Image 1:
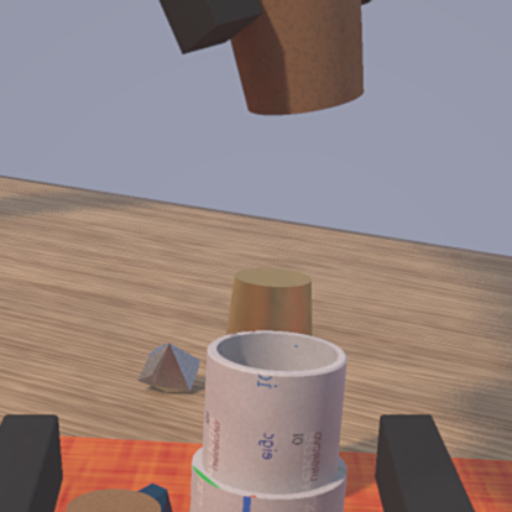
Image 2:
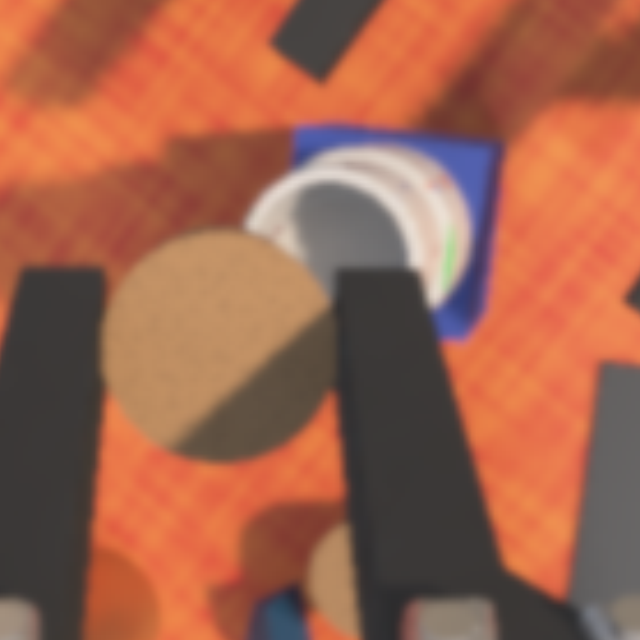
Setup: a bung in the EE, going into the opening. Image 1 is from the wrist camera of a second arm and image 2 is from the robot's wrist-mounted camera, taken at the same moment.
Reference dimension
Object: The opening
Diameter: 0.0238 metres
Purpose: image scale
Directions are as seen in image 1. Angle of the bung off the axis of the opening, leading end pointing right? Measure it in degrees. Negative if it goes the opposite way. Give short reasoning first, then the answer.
Leading end at [305, 99]
10 mm back along its center line: [297, 44]
If it were straight, that would be at [309, 43]
The difference has a component of 11.7 px left
At about 5.55 px/mm, that's 11.7 / 5.55 = 2.1 mm
Its tail end leans asin(2.1 / 10) = 12° that way, so its leading end points right
Answer: 12
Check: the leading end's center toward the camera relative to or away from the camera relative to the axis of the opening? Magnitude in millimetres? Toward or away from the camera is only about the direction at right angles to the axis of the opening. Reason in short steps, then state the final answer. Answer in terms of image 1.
Image 1: leading end at [305, 99], opening at [277, 351]
Image 2: leading end at [220, 314], opening at [329, 261]
Let g be the gap along the axis, d the offset away from image 1's camera, and s the offset to the right in image 1
s ≈ 2.0 mm
In image 1 it looks 46.4 mm out along the axis: 0.95 g + 0.31 d = 46.4
In image 2 it looks 14.5 mm out along the axis: 0.21 g + 0.91 d + 0.36 s = 14.5
Solving: g = 47.5 mm, d = 4.2 mm
Answer: 4.2 mm away
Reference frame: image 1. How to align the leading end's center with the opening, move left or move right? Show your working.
Leading end at [305, 99], opening at [277, 351]
Gap along the axis ≈ 47.5 mm
Pushed straight in, it lands at [288, 345]
Its miss has a component of 10.3 px right
Scale that way ≈ 5.08 px/mm
Offset = 10.3 / 5.08 = 2.0 mm
Answer: left
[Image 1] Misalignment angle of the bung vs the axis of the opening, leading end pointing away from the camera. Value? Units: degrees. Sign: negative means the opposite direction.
8
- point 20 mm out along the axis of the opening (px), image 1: [284, 250]
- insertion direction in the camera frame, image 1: [-0.06, 0.95, 0.31]
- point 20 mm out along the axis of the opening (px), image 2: [301, 275]
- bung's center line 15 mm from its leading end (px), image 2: [220, 336]
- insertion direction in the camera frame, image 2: [0.20, -0.04, 0.98]
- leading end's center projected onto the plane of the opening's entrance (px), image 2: [301, 272]
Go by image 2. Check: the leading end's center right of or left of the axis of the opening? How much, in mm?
4.1 mm left
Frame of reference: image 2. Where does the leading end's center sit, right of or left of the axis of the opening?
left
